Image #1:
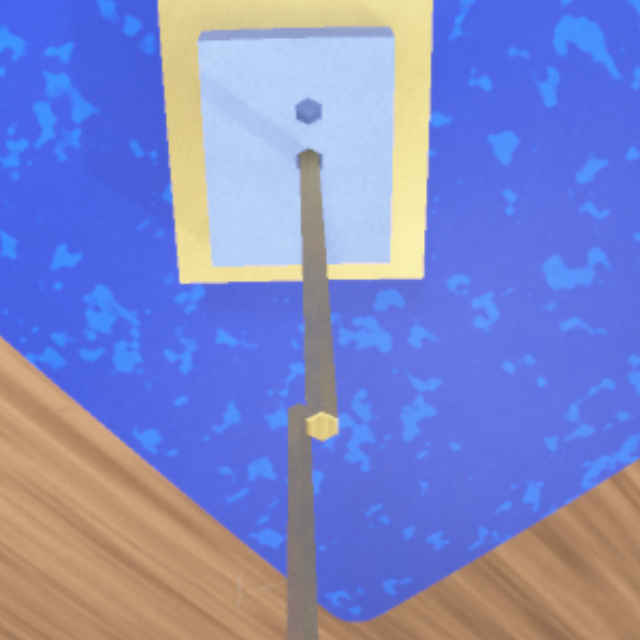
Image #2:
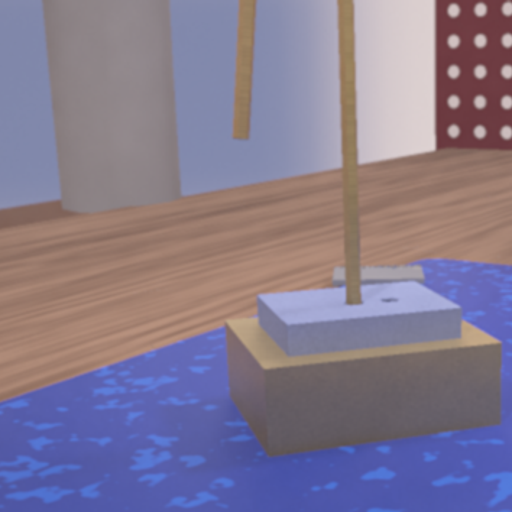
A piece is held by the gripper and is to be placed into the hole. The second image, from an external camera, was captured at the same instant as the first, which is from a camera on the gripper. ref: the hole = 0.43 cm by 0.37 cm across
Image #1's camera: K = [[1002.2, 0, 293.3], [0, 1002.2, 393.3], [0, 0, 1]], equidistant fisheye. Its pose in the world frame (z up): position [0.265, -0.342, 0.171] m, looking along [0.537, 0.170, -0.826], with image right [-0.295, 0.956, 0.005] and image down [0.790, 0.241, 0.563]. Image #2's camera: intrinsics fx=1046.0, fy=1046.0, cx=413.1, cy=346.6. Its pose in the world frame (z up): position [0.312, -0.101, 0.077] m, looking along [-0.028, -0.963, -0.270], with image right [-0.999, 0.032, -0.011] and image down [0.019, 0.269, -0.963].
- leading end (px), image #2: (240, 139)
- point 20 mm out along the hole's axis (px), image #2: (387, 208)
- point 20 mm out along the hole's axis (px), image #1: (310, 158)
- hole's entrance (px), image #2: (389, 299)
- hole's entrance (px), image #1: (308, 112)
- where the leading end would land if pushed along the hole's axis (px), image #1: (297, 288)
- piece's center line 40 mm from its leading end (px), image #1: (302, 606)

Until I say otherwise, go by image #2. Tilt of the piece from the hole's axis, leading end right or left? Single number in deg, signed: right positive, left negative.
-6

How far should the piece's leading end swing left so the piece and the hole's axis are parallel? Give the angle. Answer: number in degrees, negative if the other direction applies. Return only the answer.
-6
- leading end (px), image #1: (299, 413)

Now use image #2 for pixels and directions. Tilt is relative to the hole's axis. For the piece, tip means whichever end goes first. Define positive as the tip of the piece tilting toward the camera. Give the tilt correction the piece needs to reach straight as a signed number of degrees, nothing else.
-2

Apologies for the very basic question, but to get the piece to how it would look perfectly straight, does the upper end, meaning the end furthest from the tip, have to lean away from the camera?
No
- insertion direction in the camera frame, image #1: [0.00, -0.56, 0.83]
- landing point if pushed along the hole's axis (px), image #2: (250, 310)

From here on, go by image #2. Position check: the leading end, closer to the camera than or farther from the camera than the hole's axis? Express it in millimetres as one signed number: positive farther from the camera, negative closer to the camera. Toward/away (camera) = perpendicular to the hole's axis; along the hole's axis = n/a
-5.6

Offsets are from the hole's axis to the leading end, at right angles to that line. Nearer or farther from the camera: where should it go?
farther
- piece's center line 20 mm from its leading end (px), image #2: (245, 36)

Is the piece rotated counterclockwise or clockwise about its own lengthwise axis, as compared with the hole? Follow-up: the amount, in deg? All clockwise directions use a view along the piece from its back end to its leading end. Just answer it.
0°

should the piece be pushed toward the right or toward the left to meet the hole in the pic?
toward the right
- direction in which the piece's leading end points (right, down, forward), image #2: [-0.09, 0.97, 0.23]
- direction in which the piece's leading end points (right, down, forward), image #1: [0.00, -0.47, 0.88]

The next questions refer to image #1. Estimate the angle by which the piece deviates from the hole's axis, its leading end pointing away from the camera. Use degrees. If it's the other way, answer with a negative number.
6

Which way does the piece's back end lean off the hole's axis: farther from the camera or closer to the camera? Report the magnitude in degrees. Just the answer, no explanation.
closer, 6°
